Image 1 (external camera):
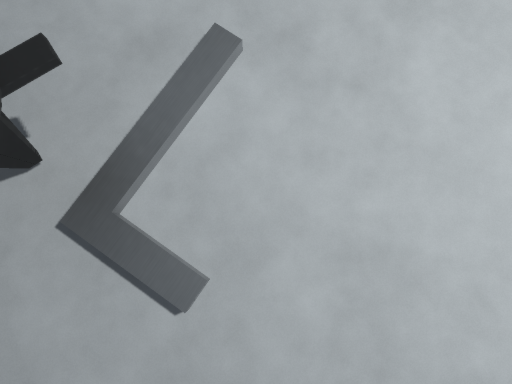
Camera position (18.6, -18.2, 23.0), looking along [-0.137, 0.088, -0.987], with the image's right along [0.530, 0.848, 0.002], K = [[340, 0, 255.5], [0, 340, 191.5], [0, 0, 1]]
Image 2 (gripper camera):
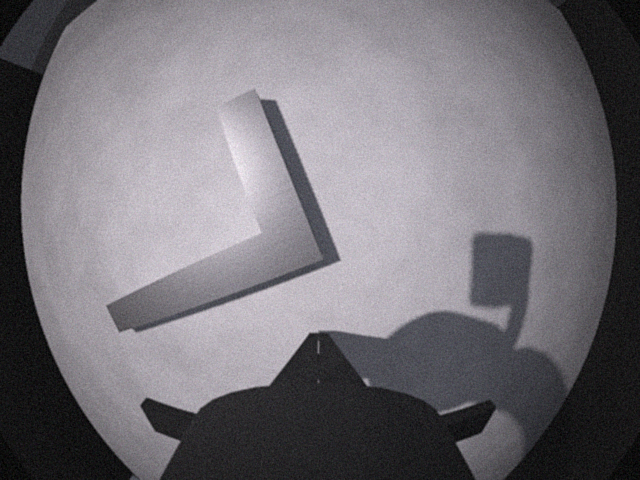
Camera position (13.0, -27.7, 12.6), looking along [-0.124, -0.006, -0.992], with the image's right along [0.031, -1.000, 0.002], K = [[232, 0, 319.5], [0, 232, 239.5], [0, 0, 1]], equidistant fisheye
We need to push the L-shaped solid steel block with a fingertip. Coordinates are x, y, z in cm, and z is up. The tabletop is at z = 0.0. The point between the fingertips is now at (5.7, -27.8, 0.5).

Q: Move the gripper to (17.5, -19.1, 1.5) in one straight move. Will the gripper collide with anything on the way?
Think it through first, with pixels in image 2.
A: Path of the gripper's tip: (318, 337) to (171, 132)
Height above the table: 0.5 cm to 1.5 cm
After 4.0 cm, a finger hits the L-shaped solid steel block at (262, 281).
Answer: Yes
